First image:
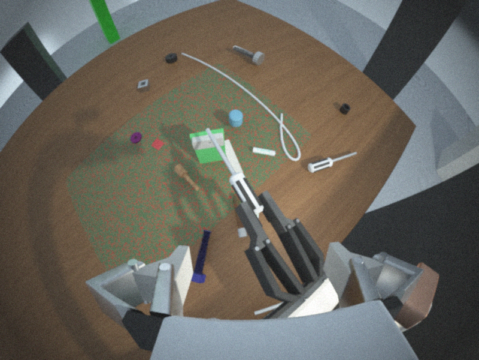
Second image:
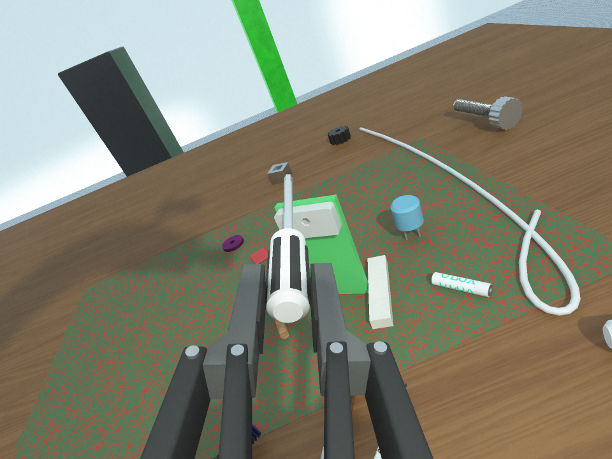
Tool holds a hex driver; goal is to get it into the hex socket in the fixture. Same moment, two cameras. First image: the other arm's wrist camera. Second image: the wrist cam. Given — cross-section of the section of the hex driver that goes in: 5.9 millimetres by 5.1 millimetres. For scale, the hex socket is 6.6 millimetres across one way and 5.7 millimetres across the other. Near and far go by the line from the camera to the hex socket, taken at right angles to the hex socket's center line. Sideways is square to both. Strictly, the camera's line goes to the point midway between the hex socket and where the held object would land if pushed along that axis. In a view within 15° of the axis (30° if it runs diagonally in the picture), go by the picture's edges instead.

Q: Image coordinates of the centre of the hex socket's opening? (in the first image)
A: (208, 143)
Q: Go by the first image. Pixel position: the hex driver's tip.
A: (207, 129)
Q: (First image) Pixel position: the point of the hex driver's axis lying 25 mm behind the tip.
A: (215, 143)
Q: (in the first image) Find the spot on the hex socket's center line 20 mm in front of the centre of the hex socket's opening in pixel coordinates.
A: (210, 154)
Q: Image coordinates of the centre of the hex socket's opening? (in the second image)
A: (305, 222)
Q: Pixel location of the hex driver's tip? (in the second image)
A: (288, 177)
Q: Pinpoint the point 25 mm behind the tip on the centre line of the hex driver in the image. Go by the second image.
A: (288, 194)
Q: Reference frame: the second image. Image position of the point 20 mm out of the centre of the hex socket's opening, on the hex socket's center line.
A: (297, 238)
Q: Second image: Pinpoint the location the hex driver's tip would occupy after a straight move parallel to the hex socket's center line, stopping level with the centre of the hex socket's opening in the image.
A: (289, 176)
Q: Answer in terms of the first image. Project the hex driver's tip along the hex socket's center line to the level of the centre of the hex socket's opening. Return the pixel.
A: (207, 128)
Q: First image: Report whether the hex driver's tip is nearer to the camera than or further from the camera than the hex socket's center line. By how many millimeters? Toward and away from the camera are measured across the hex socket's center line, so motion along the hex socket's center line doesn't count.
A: 40.7 mm nearer
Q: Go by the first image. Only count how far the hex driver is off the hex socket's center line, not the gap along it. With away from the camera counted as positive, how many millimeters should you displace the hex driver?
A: 40.7 mm
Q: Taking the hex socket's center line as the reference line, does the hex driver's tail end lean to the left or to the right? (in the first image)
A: right
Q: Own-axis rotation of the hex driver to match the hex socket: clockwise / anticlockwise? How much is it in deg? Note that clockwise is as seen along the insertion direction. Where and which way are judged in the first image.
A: Can't tell exactly from this view: somewhere between 10° anticlockwise and 46° anticlockwise. A closer look or another angle would help.
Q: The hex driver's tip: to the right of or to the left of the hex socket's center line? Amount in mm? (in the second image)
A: 27.2 mm left
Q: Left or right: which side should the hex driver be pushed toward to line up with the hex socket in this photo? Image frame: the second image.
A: right
